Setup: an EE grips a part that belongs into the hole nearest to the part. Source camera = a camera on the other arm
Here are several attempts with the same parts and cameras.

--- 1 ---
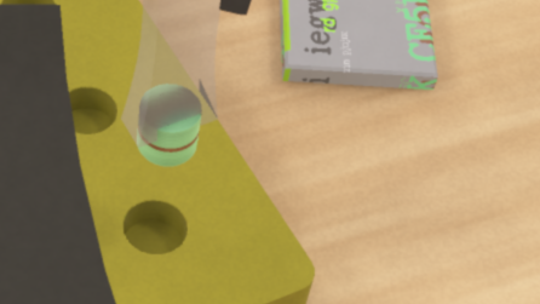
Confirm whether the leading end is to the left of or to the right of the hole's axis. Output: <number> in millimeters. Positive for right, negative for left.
0
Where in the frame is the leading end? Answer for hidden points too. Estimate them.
(166, 143)

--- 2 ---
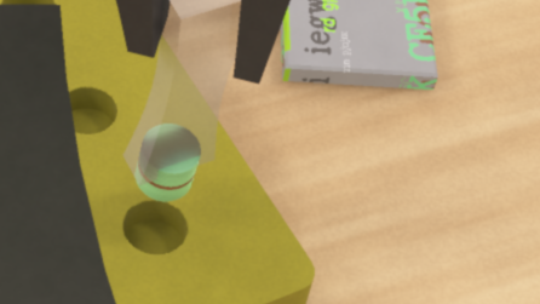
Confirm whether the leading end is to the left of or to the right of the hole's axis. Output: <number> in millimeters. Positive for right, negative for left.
0
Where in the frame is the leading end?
(163, 177)

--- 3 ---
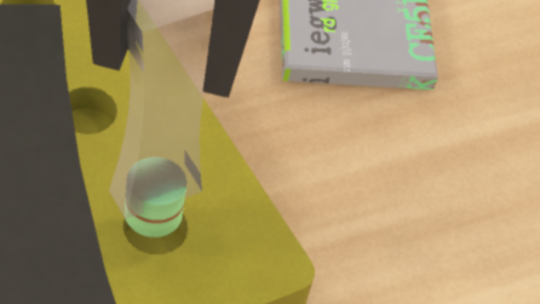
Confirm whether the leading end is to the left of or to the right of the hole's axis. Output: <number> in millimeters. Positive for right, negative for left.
-1
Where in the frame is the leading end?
(152, 214)
